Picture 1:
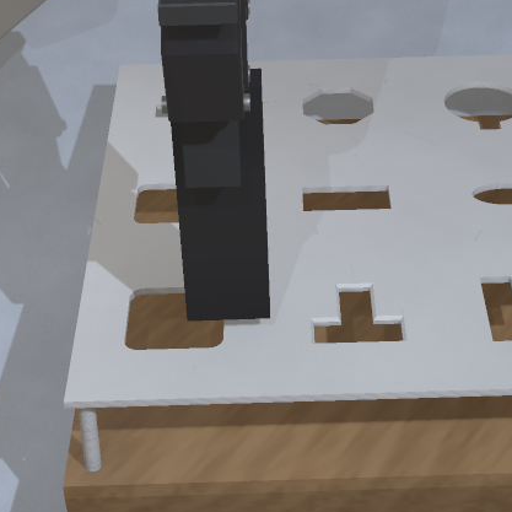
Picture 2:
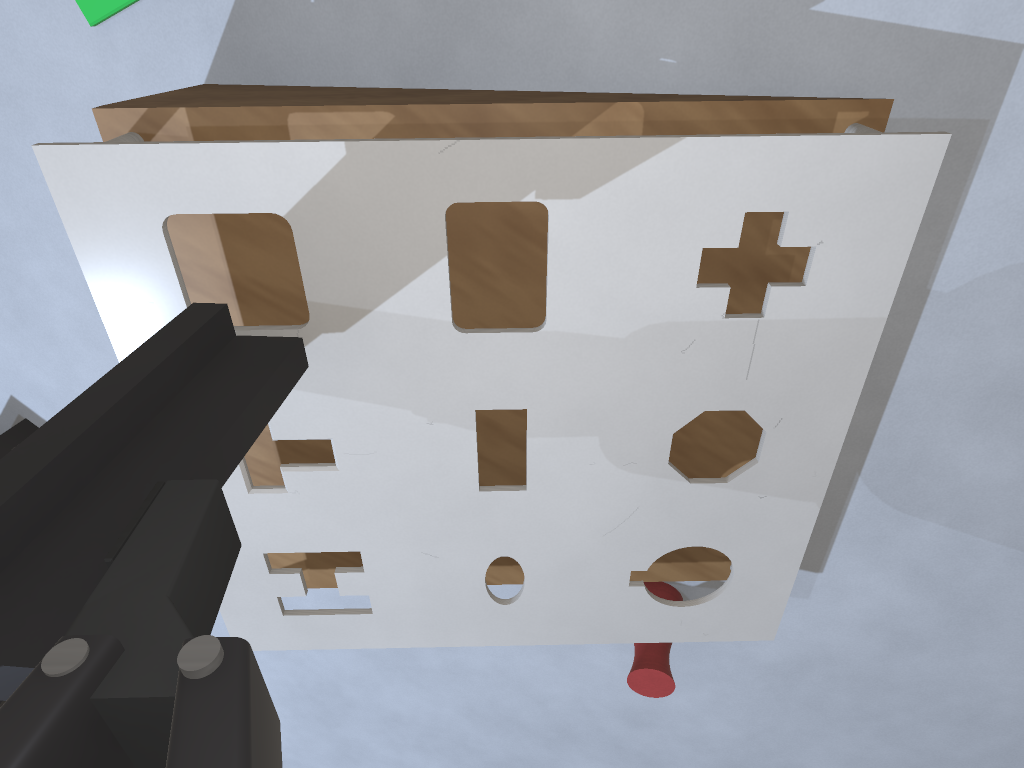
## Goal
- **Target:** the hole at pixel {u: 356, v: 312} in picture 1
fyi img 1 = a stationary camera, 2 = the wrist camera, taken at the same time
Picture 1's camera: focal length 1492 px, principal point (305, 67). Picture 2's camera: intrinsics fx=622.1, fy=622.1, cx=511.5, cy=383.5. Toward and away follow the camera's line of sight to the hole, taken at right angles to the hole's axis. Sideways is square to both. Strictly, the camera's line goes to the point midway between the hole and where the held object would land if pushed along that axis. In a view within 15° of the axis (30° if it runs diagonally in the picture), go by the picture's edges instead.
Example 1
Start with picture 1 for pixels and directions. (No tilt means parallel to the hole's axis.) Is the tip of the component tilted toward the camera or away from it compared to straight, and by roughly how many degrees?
Away from the camera, 6°
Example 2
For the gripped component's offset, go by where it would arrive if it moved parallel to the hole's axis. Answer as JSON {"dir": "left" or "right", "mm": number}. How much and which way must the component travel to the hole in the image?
{"dir": "right", "mm": 39.8}
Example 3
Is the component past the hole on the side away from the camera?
Yes
